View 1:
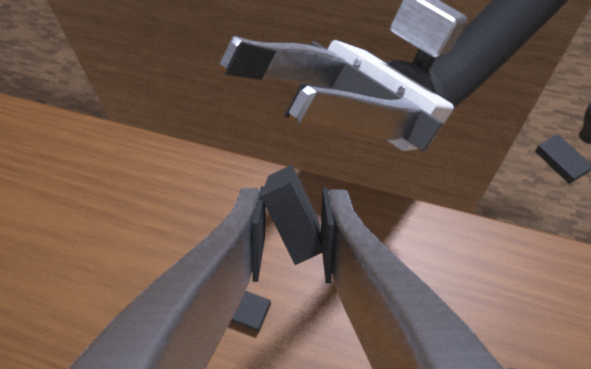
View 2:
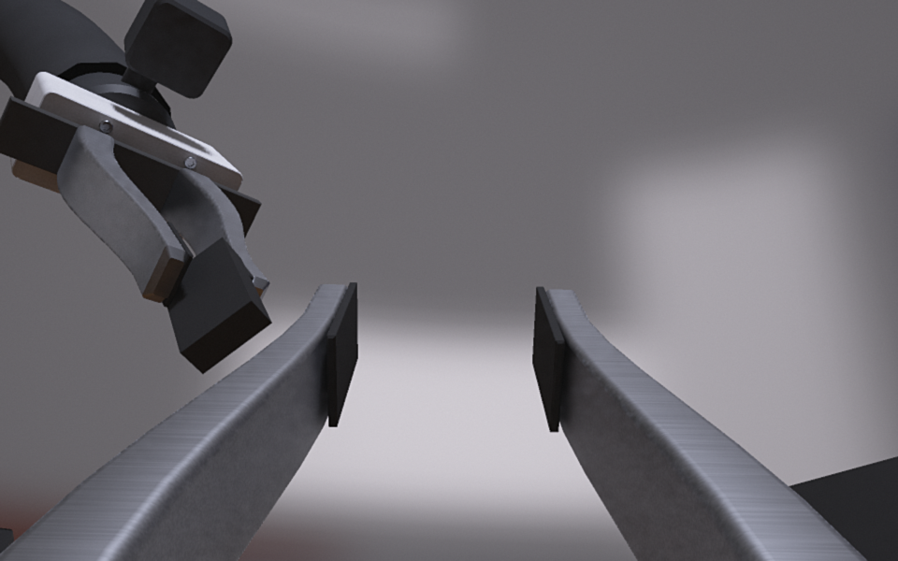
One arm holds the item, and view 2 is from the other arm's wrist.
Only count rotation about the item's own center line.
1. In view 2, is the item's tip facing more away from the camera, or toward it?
toward
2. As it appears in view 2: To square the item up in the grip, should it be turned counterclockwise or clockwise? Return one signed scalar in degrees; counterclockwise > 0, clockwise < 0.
26.8
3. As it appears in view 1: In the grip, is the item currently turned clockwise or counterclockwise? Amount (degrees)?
26.8° counterclockwise
